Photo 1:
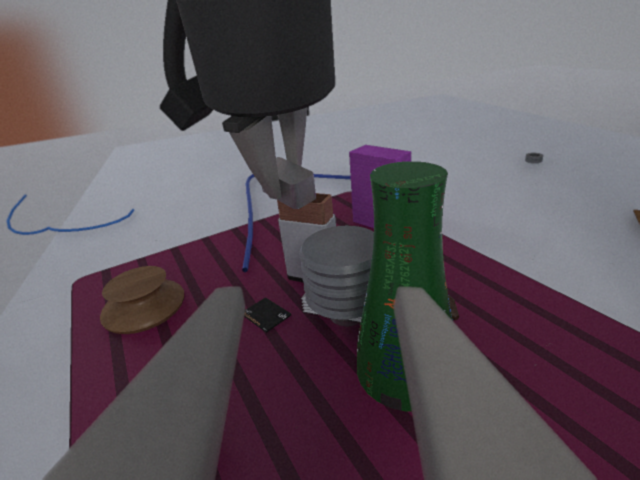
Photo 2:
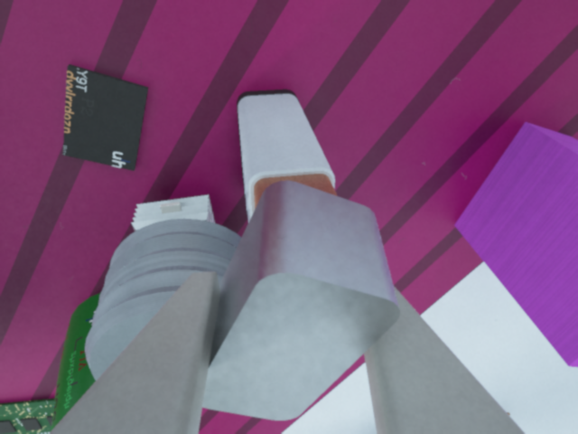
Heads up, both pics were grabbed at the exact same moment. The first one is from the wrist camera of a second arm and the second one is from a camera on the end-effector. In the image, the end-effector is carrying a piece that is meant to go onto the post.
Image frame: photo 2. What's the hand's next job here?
Swing the piece's back end 9° right and 3° to the near side, pivoting on its leading end. Turn it 23° counterclockwise, as seen from its back end. Shift the piece 0.35 cm right and 1.06 cm to the far side. Then push it straight on.

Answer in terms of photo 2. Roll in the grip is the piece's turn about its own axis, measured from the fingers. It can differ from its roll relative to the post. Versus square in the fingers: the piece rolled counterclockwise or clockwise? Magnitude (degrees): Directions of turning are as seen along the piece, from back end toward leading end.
23° clockwise
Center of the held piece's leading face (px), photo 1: (288, 194)
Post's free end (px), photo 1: (303, 197)
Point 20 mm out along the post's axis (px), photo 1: (300, 172)
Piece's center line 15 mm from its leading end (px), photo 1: (285, 176)
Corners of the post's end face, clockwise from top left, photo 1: (275, 199), (286, 190), (332, 194), (322, 204)
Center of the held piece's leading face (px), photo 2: (283, 270)
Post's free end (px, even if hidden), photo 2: (303, 287)
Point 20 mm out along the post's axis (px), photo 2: (322, 363)
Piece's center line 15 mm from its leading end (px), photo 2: (282, 333)
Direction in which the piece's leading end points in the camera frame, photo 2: [0.00, -0.66, 0.75]
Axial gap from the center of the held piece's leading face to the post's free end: 0.38 cm
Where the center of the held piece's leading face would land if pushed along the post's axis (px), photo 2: (280, 258)
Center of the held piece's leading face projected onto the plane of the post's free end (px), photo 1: (289, 198)

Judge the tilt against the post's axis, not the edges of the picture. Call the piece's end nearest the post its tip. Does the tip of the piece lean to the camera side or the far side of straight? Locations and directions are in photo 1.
It leans to the far side, by 10°.

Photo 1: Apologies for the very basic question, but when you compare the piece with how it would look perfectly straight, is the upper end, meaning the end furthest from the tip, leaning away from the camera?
No
